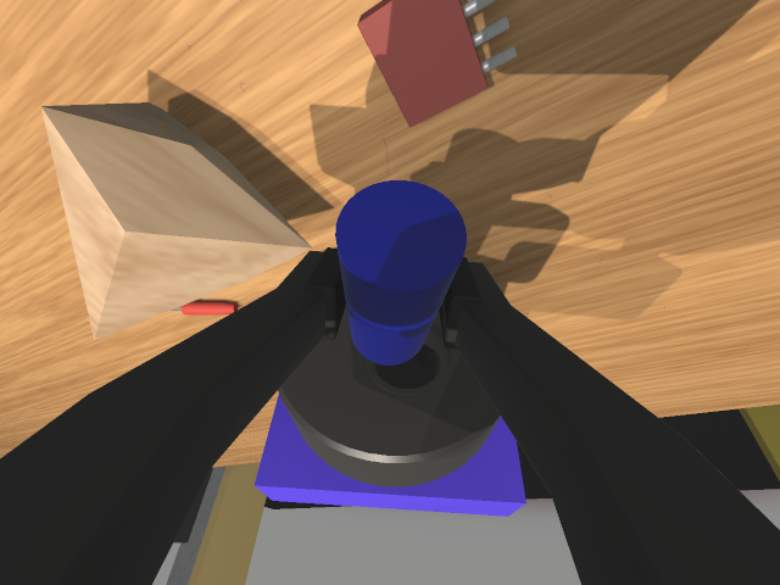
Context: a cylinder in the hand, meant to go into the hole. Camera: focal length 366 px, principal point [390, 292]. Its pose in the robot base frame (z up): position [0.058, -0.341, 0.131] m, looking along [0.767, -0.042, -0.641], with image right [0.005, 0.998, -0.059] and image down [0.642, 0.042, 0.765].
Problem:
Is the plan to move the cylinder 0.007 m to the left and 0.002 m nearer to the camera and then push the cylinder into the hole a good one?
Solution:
No. That move goes the wrong way. Swing the cylinder's back end 4° to the left and 15° further from the camera, pivoting on its leading end. Move the cylinder 0.007 m to the right and 0.002 m nearer to the camera. Then guide it straight in.
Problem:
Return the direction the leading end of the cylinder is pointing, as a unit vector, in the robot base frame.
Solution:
[0.96, -0.07, -0.26]
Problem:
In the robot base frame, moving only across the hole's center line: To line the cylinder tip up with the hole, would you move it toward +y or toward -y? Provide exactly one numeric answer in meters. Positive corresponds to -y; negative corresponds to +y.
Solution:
-0.007
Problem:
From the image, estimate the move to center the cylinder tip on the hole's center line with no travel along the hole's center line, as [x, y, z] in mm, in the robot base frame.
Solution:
[0.0, 6.8, 1.6]
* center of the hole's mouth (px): [407, 355]
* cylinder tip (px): [388, 327]
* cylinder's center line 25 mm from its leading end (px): [392, 298]
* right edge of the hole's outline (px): [442, 356]
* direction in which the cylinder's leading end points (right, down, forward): [-0.05, 0.42, 0.91]
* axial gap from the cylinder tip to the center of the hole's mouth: 0.015 m
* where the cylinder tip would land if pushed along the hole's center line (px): [389, 351]
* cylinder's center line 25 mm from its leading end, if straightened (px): [387, 278]
